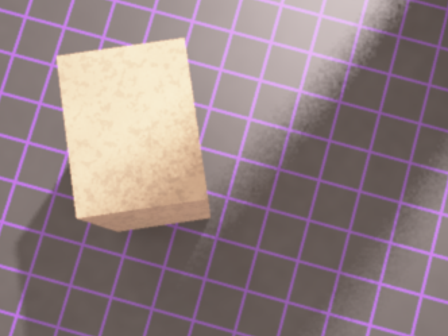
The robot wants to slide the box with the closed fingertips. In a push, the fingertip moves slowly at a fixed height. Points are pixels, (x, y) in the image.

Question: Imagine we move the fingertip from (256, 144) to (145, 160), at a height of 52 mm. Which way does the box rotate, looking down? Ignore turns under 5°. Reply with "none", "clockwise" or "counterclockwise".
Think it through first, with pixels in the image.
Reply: In the image, it goes mostly left.
The center of mass is at (145, 149). Projected to the push's height, it's at (141, 143).
The push's line passes below the center of mass.
Pushing left, below the center of mass, turns it clockwise.
Answer: clockwise
